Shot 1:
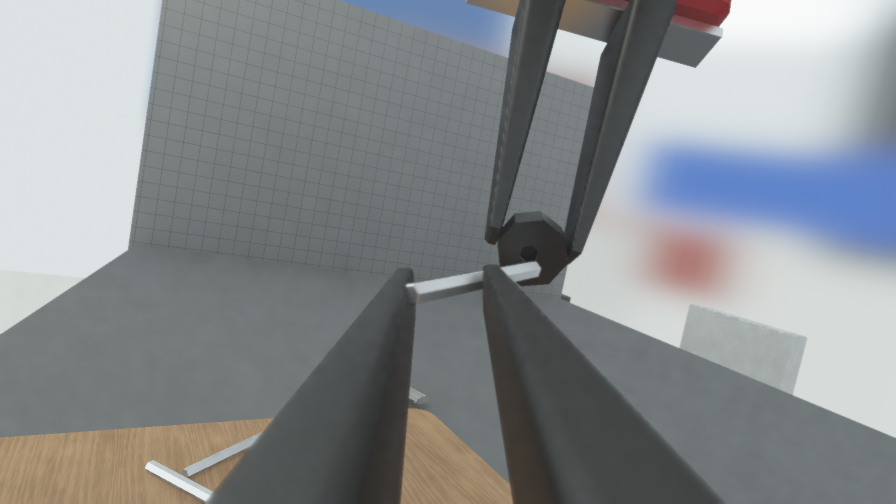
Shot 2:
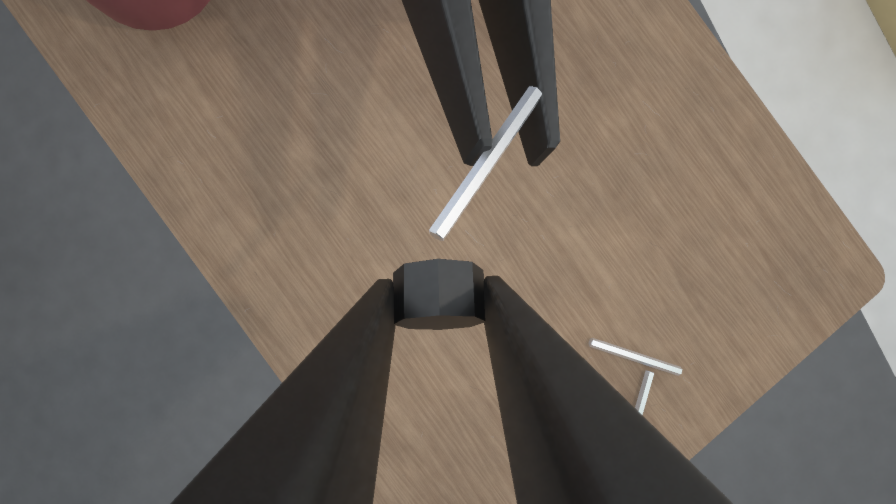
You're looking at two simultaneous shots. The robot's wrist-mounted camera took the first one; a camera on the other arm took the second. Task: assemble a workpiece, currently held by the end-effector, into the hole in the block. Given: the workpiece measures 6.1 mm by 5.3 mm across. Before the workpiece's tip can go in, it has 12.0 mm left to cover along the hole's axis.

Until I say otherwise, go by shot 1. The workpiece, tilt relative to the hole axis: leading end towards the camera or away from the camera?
away
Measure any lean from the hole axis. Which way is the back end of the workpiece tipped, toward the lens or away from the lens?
Toward the lens
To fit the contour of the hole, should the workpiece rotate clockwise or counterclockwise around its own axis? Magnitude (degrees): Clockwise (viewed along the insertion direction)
clockwise, 1°
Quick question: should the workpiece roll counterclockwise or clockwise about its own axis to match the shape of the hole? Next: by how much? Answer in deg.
clockwise, 1°
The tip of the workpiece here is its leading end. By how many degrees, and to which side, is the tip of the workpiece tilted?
30° to the right
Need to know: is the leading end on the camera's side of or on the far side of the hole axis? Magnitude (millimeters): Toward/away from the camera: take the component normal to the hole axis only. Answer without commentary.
far side, 2 mm
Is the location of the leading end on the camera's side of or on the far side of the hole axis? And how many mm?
far side, 2 mm
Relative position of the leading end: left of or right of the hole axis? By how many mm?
right, 1 mm
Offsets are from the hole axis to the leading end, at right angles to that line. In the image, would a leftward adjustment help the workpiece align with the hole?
Yes
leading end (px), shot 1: (534, 269)
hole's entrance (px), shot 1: (529, 254)
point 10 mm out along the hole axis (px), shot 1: (530, 262)
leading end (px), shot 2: (435, 236)
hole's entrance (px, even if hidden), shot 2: (441, 271)
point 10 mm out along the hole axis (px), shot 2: (440, 240)
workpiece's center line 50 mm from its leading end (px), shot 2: (515, 120)
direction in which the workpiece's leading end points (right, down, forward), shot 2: [-0.54, 0.80, -0.25]
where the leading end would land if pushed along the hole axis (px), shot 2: (436, 272)
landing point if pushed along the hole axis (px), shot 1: (532, 259)
